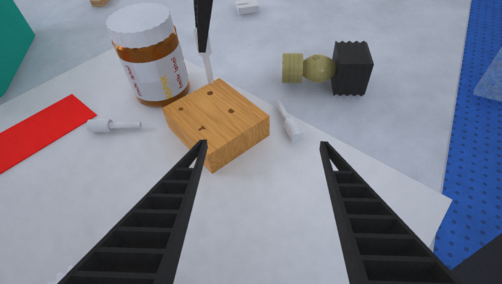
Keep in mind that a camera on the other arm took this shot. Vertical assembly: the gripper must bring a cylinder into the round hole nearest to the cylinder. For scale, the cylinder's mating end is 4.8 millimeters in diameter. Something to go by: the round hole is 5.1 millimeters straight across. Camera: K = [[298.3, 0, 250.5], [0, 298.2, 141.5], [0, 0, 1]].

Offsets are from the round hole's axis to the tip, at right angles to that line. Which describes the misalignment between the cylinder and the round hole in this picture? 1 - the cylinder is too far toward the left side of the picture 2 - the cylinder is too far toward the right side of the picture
2
